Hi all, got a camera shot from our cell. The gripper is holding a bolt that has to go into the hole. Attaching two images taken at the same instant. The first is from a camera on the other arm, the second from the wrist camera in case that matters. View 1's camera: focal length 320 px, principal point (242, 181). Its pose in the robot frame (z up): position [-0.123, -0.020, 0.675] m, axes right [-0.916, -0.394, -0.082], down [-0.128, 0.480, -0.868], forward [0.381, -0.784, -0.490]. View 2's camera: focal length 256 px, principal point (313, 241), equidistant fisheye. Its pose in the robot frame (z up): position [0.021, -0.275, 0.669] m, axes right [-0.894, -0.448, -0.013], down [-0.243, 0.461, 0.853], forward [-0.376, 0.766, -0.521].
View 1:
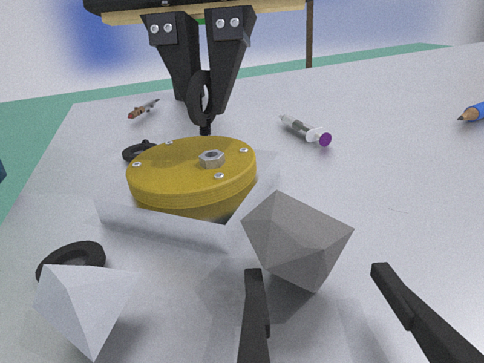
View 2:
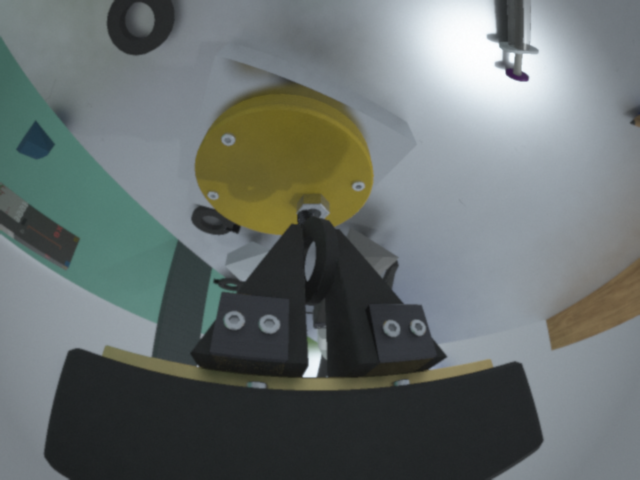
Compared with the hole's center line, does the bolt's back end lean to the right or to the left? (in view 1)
right
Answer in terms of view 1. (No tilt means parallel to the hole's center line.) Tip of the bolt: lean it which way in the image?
Right
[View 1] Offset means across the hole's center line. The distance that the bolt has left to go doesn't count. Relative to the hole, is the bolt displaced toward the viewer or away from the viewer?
Away from the viewer
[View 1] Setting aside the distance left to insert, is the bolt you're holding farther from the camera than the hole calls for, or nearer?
Farther
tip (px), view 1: (205, 134)
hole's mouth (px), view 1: (211, 154)
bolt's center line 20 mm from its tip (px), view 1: (204, 104)
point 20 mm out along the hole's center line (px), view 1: (207, 124)
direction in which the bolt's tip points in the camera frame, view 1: [-0.02, 0.89, 0.45]
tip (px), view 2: (305, 214)
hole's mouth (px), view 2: (312, 213)
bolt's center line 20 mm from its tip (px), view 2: (309, 253)
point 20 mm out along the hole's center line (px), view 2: (312, 248)
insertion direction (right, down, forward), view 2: [0.01, -0.85, 0.52]
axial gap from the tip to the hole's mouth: 10 mm
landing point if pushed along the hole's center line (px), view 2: (306, 198)
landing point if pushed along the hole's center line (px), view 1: (207, 147)
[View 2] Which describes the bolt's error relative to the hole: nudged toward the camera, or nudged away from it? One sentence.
It's nudged toward the camera.
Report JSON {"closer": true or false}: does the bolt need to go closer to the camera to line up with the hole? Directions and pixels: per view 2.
{"closer": false}
